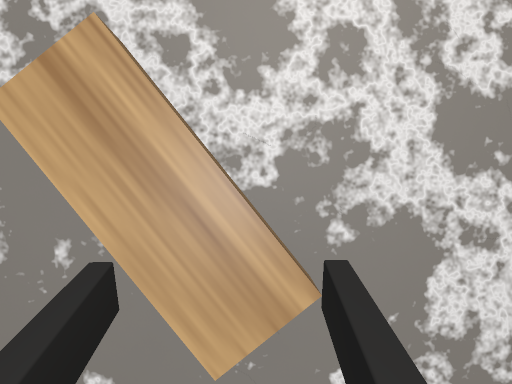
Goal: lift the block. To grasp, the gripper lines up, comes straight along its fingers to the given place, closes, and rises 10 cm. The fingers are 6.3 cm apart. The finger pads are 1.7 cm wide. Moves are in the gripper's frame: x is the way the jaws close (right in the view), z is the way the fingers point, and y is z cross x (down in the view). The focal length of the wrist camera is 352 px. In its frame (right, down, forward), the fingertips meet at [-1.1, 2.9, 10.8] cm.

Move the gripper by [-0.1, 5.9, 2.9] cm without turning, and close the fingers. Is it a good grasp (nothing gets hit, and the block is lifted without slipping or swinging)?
No
